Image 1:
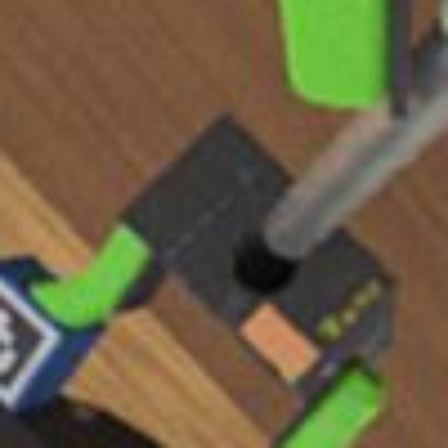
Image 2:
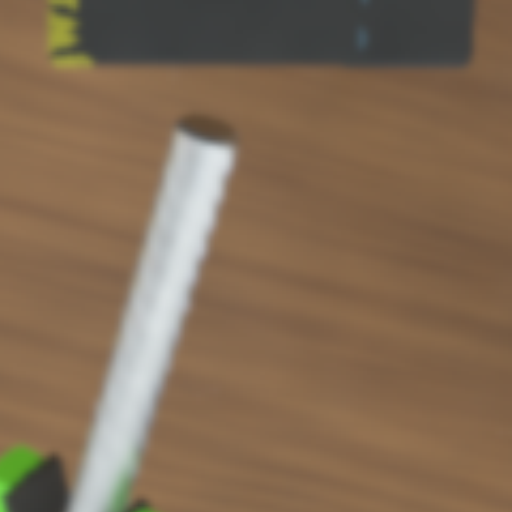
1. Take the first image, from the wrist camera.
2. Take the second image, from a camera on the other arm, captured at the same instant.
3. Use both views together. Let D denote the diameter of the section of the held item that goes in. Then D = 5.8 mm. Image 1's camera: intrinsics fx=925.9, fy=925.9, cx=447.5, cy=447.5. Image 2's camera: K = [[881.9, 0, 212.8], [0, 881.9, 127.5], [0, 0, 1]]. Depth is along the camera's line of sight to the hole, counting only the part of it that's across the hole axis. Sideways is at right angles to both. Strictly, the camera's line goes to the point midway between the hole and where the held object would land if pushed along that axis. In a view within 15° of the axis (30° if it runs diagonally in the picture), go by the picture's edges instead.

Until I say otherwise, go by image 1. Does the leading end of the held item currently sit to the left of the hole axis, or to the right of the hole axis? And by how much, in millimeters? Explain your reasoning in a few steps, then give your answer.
Tip at (288, 233), hole at (265, 262)
Gap along the axis ≈ 6.0 mm
Pushed straight in, it lands at (293, 247)
Its miss has a component of 31.1 px to the right
Scale that way ≈ 8.22 px/mm
Offset = 31.1 / 8.22 = 3.8 mm
Answer: Right, 3.8 mm
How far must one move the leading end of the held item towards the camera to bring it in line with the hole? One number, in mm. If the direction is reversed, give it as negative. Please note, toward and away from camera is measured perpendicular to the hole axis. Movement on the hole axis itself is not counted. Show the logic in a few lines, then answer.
Image 1: tip at (288, 233), hole at (265, 262)
Image 2: tip at (209, 126), hole at (226, 58)
Let g be the gap along the axis, d the offset away from image 1's camera, and s the offset to the right in image 1
s ≈ 3.8 mm
In image 1 it looks 1.9 mm out along the axis: 0.26 g + 0.96 d - 0.06 s = 1.9
In image 2 it looks 5.8 mm out along the axis: 1.0 g - 0.04 d - 0.06 s = 5.8
Solving: g = 6.1 mm, d = 0.6 mm
Answer: 0.6
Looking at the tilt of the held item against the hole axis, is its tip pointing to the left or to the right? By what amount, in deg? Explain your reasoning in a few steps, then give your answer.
Tip at (288, 233)
30 mm back along its center line: (375, 145)
If it were straight, that would be at (255, 136)
The difference has a component of 108.8 px to the right
At about 11.75 px/mm, that's 108.8 / 11.75 = 9.3 mm
Its back end leans asin(9.3 / 30) = 18° that way, so its tip points to the left
Answer: Left, 18°
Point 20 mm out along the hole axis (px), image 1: (242, 214)
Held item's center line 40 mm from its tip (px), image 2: (103, 484)
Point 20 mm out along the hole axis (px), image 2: (223, 299)
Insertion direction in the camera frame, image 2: [0.01, -0.99, -0.15]
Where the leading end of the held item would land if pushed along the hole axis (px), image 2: (210, 54)
